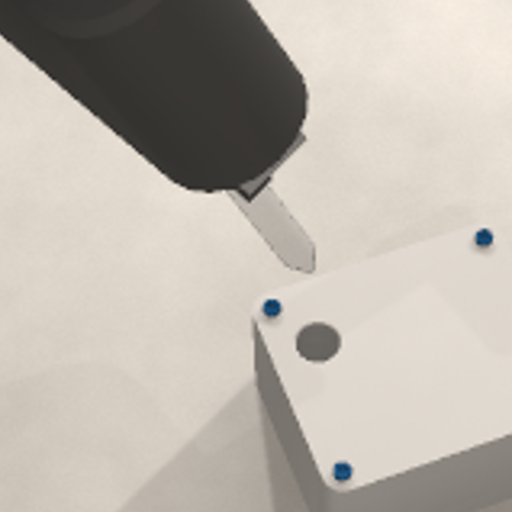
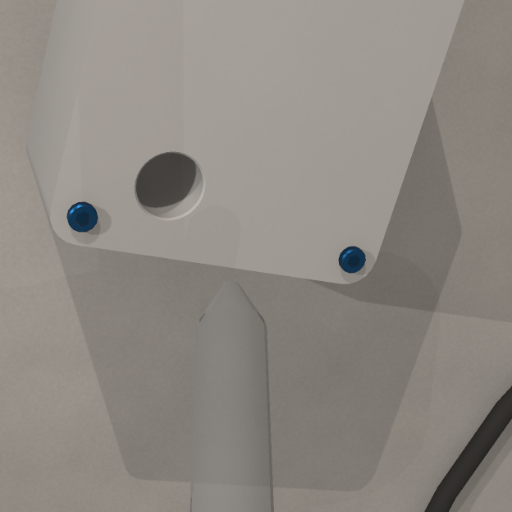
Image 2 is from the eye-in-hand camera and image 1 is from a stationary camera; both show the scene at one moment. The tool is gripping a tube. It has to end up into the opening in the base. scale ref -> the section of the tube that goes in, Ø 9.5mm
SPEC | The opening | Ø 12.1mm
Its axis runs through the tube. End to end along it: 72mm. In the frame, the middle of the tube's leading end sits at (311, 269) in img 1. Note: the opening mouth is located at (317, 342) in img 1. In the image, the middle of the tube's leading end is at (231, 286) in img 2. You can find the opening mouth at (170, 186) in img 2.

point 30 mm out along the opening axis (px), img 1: (317, 285)
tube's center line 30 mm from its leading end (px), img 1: (263, 208)
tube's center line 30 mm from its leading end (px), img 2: (231, 460)
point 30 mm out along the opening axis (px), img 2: (217, 253)
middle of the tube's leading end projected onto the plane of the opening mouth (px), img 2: (168, 194)
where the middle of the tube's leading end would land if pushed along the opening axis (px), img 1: (312, 344)
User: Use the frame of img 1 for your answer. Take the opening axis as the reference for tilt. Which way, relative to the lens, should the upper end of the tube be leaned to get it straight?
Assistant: Toward the lens
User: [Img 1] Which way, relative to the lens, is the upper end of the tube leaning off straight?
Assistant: Away from the lens
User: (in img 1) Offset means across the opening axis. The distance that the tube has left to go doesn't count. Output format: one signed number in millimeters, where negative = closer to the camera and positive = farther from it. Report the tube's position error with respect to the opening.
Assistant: -0.6
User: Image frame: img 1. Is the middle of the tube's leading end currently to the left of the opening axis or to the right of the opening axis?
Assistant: left
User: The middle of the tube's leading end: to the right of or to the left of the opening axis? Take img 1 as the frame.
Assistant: left
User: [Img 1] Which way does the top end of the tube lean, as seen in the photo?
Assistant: Left
